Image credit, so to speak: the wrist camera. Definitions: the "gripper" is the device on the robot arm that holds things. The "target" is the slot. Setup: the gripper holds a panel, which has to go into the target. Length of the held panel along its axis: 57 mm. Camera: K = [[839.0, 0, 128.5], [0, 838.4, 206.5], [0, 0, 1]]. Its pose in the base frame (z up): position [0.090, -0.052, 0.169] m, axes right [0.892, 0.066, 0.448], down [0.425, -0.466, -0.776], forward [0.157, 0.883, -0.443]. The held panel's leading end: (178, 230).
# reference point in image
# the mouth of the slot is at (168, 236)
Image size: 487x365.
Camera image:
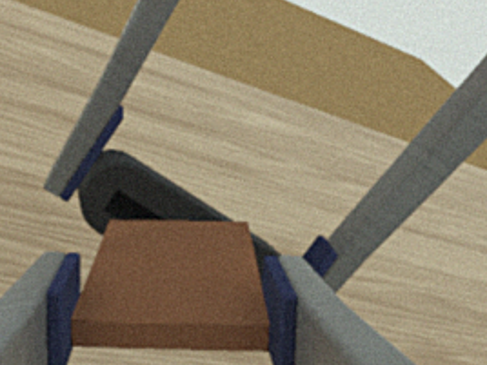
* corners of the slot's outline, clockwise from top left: (116, 189), (232, 261), (218, 282), (103, 210)

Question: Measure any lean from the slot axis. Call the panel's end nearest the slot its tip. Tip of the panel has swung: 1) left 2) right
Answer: 2

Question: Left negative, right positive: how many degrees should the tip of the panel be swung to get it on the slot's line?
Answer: -10°
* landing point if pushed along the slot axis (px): (176, 227)

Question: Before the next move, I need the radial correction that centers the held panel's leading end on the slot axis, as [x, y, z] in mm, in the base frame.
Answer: [-0.7, -0.8, -2.3]

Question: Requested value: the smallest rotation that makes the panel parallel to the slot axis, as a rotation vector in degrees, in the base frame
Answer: [-8, 2, 6]

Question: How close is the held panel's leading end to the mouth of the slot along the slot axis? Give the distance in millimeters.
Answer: Hard to tell from nearly end-on: roughly 0 to 17 mm. A look from the side would settle it.

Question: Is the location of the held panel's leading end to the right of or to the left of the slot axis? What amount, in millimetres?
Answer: 2 mm right
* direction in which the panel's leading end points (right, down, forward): [0.08, -0.25, 0.97]
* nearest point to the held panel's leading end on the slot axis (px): (170, 239)
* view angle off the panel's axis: 16°

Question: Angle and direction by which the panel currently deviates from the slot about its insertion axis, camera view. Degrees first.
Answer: 34° counterclockwise

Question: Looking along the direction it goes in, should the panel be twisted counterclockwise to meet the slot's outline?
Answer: No.
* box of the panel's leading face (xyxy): [109, 219, 247, 241]

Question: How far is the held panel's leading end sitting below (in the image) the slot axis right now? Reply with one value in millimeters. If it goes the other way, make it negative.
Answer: -2

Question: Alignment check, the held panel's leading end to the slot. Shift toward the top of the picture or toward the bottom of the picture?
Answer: down

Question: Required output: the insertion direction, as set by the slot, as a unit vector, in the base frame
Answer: [0.00, 0.94, -0.33]

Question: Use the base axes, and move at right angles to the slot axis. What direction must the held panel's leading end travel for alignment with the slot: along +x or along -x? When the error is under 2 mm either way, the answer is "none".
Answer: none

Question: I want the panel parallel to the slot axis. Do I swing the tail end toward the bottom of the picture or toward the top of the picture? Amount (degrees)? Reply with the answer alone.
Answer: 4° up
